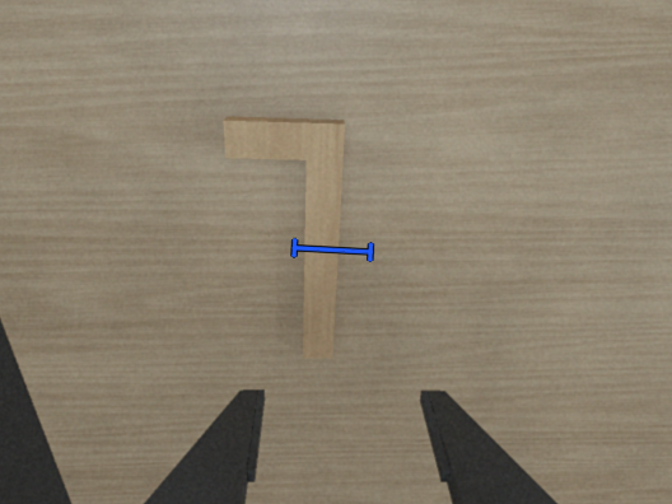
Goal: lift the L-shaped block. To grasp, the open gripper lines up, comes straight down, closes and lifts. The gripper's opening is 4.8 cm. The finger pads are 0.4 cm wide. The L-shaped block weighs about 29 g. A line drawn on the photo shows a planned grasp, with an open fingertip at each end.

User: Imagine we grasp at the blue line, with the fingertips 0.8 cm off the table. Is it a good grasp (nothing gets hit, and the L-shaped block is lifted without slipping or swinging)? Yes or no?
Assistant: Yes
